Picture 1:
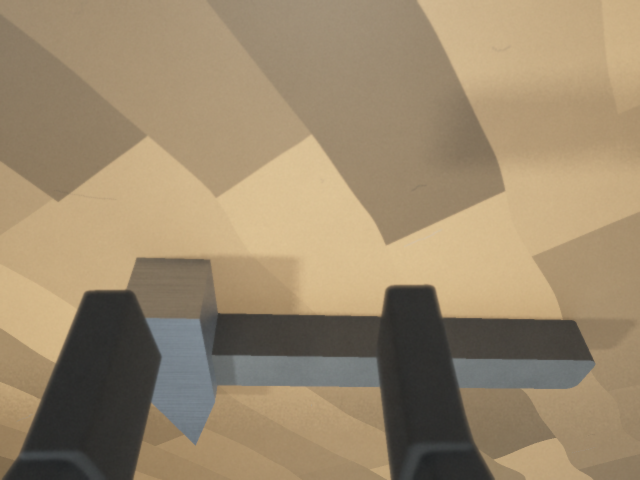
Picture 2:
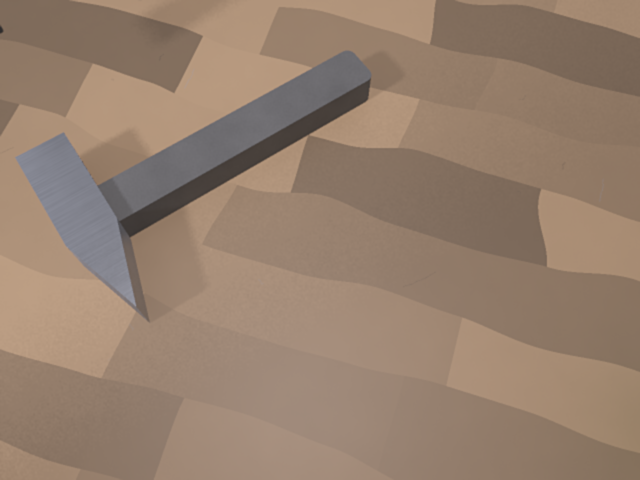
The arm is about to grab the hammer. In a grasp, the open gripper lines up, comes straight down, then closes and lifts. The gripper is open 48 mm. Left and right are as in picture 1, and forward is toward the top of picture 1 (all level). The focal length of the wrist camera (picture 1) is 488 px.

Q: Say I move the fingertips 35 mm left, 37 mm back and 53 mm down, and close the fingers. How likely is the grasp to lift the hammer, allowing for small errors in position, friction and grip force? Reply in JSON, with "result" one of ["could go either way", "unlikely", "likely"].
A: {"result": "unlikely"}
